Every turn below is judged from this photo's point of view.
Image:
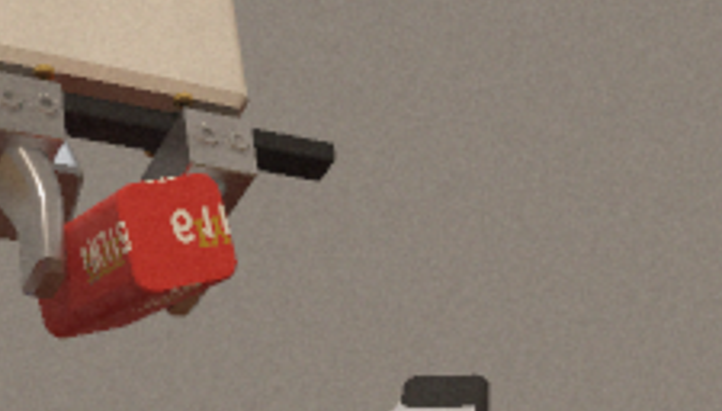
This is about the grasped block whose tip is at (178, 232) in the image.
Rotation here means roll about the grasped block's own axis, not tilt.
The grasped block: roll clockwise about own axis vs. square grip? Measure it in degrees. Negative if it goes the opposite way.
-18

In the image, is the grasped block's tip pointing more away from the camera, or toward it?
toward
